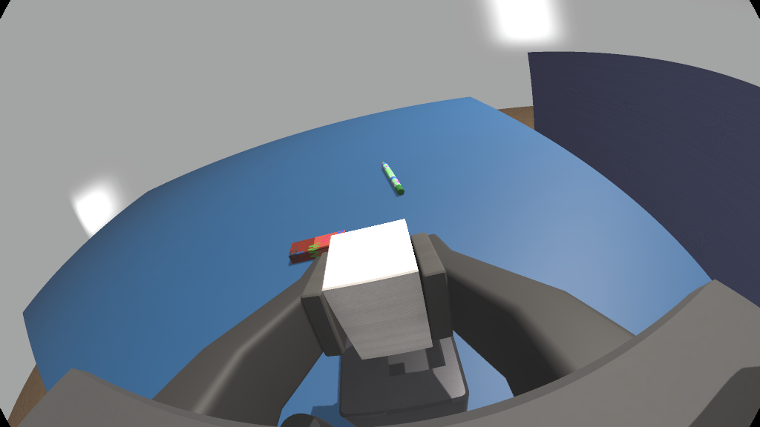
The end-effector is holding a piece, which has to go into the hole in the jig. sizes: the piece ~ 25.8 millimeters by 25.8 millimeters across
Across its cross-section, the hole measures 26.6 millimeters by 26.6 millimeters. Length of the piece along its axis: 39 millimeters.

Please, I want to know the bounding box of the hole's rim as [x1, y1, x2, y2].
[378, 317, 446, 377]

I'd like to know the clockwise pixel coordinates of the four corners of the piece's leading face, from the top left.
(362, 308), (420, 297), (431, 346), (363, 358)

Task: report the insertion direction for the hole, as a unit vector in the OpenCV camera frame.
[0.23, 0.84, 0.49]

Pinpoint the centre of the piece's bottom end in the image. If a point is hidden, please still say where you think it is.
(394, 326)

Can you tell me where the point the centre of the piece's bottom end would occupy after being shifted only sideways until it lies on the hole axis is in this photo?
(402, 323)

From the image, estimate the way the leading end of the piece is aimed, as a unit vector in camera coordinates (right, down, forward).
[0.23, 0.84, 0.49]

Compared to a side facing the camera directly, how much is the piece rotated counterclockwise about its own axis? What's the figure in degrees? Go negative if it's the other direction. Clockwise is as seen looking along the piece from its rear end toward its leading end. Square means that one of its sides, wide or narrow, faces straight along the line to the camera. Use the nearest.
-10

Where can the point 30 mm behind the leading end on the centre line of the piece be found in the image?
(375, 273)

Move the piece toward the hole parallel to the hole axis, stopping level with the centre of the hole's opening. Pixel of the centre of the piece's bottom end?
(402, 349)

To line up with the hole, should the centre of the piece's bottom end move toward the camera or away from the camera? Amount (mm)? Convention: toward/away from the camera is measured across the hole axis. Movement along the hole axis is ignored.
Away, 0.3 mm

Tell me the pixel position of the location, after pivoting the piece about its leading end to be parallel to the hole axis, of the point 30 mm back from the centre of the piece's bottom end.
(375, 273)
